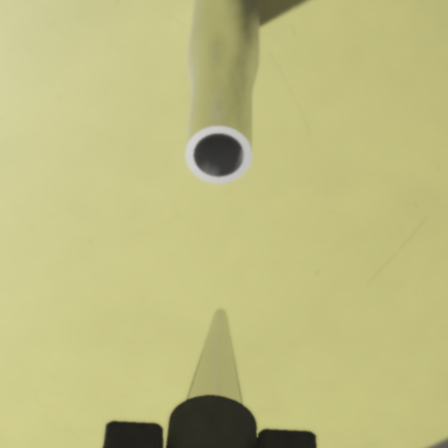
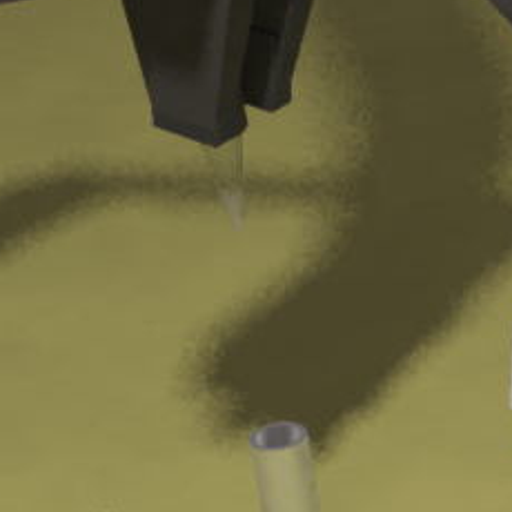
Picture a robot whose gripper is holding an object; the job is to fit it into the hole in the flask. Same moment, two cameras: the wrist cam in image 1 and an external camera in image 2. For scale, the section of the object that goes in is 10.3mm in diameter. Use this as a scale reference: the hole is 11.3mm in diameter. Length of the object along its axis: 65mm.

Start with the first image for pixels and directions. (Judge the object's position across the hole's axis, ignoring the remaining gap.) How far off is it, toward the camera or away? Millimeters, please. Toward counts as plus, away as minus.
+2 mm
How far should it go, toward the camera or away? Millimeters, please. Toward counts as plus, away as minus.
-2 mm
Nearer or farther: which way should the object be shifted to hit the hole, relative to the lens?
Farther
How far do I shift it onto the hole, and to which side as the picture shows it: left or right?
2 mm to the left
